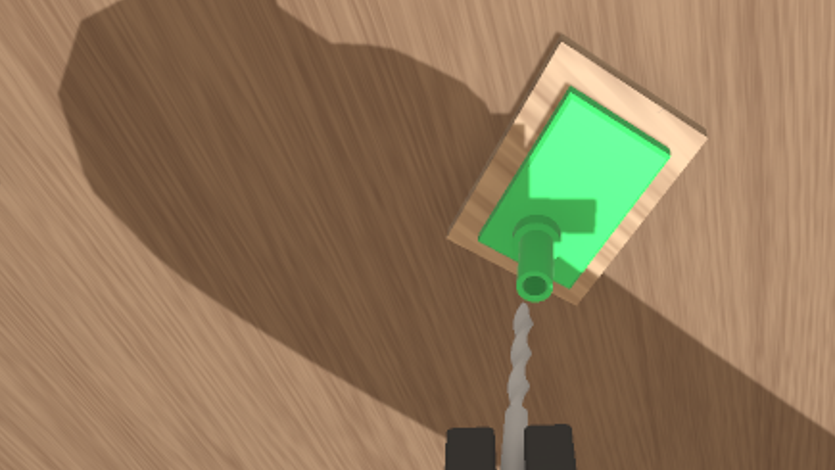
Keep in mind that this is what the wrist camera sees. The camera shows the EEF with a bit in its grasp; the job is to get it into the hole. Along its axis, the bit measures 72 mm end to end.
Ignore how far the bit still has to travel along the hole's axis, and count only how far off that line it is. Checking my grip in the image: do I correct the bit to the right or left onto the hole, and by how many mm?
Right, 2.3 mm

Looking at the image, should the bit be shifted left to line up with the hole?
No

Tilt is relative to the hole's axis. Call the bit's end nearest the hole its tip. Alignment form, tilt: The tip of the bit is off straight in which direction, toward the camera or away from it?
The tip is off straight by 3° away from the camera.

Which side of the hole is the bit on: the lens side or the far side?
the far side

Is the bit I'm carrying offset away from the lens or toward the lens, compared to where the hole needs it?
It's offset away from the lens.
